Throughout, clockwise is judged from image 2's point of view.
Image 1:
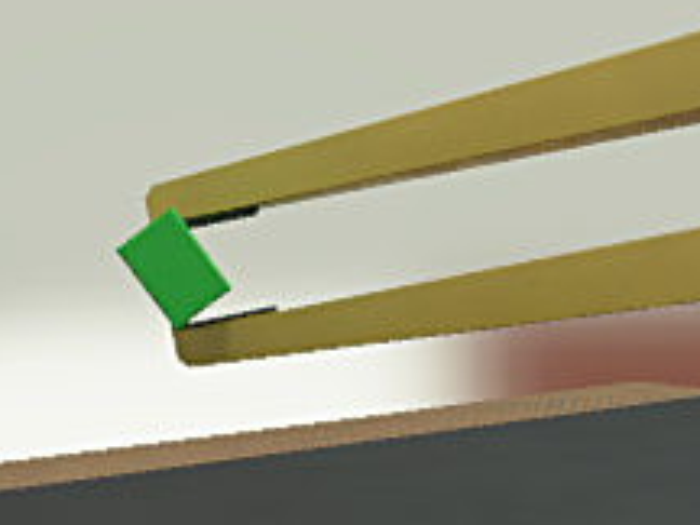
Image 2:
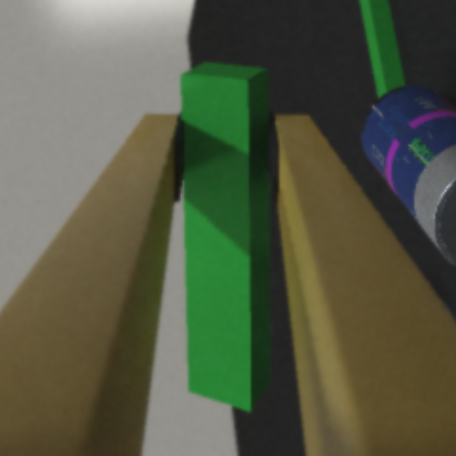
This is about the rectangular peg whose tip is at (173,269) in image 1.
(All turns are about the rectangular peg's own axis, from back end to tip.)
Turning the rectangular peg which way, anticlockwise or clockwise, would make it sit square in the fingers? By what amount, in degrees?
anticlockwise, 25 degrees
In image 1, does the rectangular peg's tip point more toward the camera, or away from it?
toward
